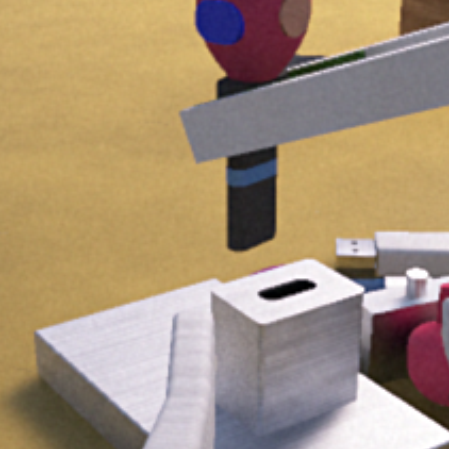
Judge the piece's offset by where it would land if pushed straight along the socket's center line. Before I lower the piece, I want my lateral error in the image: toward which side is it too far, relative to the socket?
The left.
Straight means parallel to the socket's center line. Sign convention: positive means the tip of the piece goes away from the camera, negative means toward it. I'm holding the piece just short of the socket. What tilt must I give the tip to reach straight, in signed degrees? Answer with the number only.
3
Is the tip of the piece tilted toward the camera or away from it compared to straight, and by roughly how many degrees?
Toward the camera, 3°
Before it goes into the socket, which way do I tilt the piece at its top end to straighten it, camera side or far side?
Camera side
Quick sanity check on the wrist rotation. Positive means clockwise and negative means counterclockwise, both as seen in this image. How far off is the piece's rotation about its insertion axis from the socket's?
-15°
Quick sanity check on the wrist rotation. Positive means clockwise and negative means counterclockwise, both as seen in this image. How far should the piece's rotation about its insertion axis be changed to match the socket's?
15°
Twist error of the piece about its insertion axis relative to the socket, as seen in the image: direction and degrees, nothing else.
counterclockwise 15°
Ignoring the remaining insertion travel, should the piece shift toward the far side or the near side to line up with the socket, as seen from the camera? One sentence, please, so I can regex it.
It should shift toward the far side.
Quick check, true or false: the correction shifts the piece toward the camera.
False
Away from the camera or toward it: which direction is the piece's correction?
Away from the camera.
